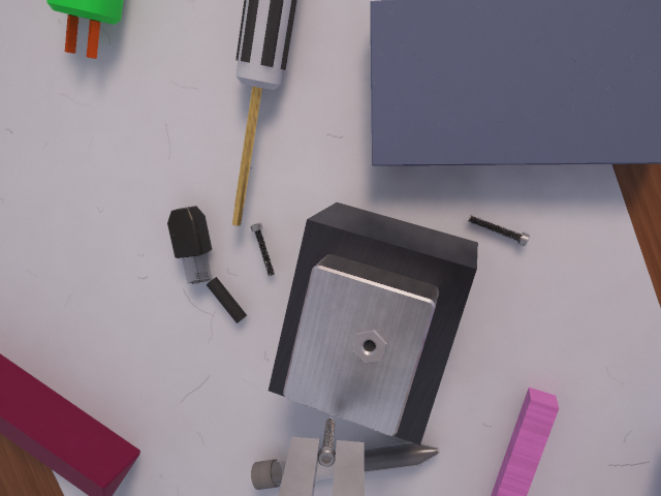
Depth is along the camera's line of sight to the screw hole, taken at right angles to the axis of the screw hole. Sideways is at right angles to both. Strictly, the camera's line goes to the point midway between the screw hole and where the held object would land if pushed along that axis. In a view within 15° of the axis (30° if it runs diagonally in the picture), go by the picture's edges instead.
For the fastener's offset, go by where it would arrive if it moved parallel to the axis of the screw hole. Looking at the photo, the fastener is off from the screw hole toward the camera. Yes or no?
No
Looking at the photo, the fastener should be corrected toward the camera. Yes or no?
Yes
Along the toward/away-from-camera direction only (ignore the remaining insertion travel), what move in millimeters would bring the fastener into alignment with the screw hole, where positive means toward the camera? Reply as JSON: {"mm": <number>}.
{"mm": 35.3}
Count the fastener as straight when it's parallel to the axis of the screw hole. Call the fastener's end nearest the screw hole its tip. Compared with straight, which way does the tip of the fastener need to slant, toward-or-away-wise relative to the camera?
Toward the camera
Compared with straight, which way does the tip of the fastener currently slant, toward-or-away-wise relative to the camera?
Away from the camera
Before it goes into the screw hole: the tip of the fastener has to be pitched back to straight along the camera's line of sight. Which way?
Toward the lens
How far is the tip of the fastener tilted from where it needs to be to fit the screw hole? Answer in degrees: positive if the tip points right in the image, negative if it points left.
-9°
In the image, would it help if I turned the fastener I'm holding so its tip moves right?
Yes
